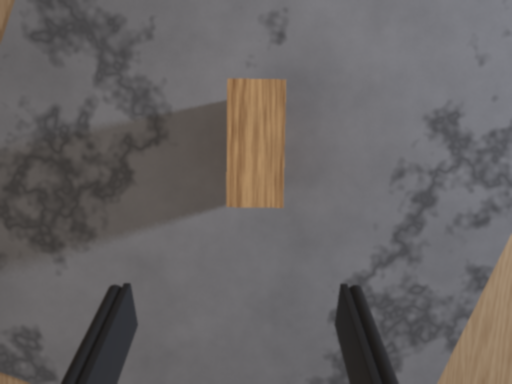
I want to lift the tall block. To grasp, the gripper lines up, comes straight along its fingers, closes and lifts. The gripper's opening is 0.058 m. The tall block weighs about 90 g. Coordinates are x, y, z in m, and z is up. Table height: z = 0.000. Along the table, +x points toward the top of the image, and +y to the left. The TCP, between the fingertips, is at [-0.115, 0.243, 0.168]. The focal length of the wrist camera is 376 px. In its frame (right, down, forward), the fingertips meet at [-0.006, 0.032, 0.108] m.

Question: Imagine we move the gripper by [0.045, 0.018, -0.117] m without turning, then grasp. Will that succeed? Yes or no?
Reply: No
